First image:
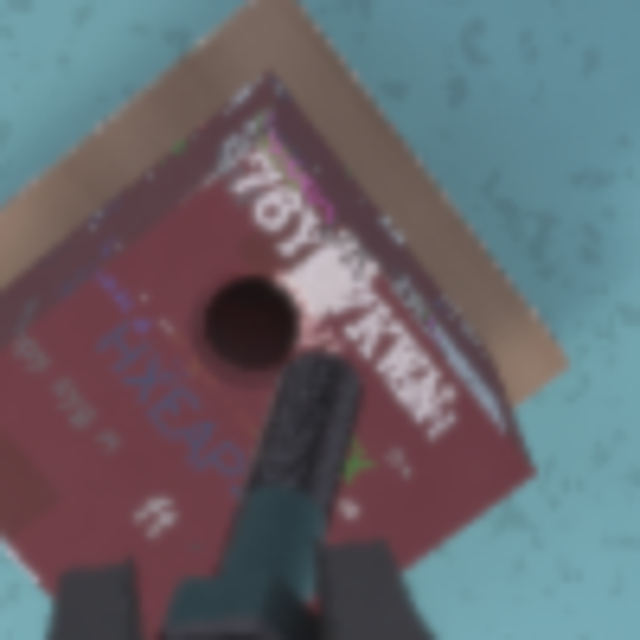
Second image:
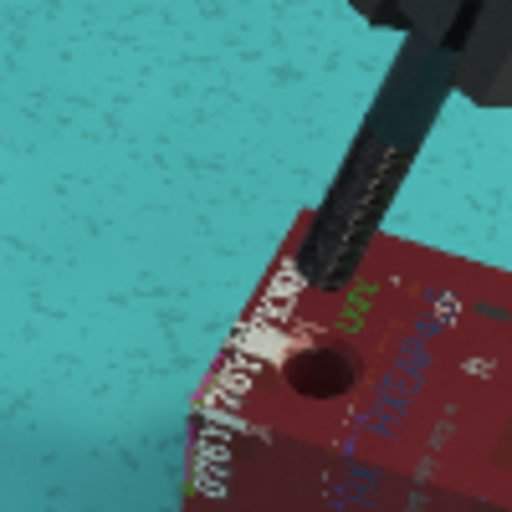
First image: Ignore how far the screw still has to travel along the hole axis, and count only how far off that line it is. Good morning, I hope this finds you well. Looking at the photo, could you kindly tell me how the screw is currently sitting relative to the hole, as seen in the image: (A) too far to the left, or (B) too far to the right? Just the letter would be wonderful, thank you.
B
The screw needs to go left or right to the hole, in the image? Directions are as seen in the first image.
Left
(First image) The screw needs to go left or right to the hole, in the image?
Left
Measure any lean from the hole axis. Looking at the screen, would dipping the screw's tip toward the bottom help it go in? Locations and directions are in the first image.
Yes
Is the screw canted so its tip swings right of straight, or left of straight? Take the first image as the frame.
Right
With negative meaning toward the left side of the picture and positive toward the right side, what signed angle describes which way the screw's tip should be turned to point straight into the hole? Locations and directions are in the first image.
-9°
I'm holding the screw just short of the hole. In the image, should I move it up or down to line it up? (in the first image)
up
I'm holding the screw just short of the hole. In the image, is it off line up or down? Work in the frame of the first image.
down
